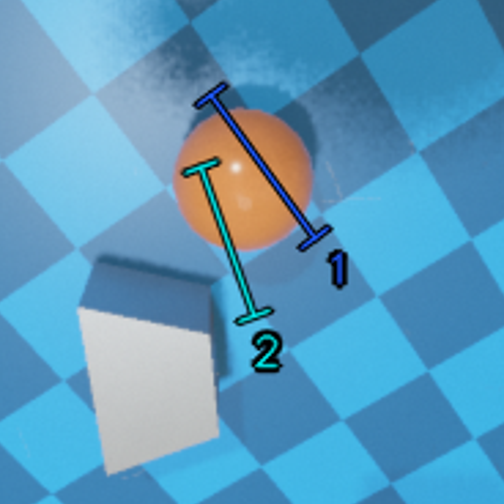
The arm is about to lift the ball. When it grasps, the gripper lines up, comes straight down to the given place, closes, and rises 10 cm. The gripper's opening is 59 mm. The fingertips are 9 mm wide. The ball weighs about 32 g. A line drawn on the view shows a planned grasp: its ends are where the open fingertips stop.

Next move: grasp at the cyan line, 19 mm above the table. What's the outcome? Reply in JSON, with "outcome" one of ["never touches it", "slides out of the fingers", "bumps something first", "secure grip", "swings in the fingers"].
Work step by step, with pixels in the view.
Open fingertips: (201, 167) and (254, 316)
Way in: a finger hits the ball at (211, 183).
Answer: {"outcome": "bumps something first"}
